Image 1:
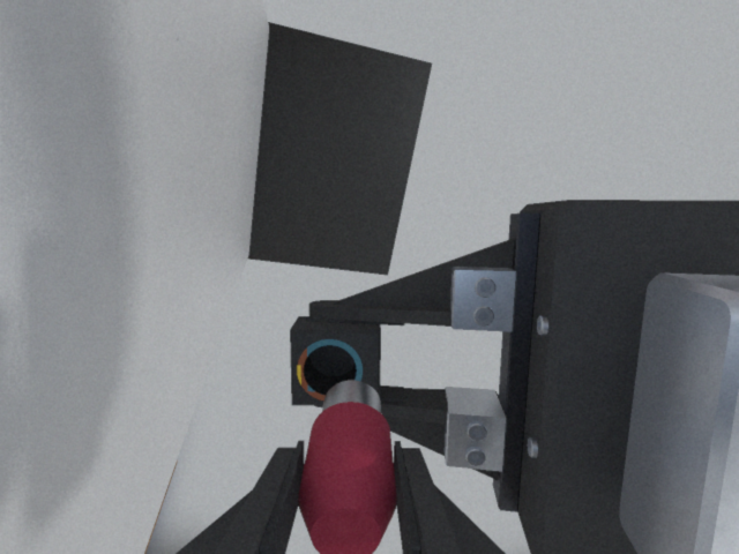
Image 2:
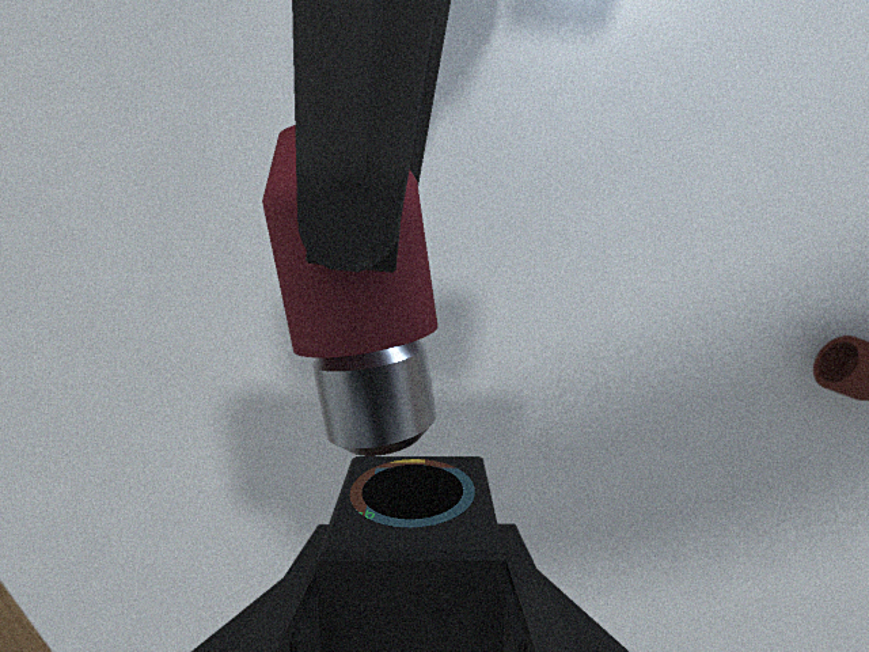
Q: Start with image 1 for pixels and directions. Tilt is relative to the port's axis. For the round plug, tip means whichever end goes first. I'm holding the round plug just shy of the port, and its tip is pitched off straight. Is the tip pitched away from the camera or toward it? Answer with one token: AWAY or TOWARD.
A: TOWARD

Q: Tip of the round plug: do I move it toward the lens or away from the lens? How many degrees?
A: Away from the lens, 8°

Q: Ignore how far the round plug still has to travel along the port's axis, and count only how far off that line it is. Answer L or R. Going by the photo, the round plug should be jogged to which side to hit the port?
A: L

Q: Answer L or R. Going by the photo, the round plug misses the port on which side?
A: R

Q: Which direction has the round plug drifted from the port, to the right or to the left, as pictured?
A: It has drifted to the right.

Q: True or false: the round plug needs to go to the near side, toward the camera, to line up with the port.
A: True
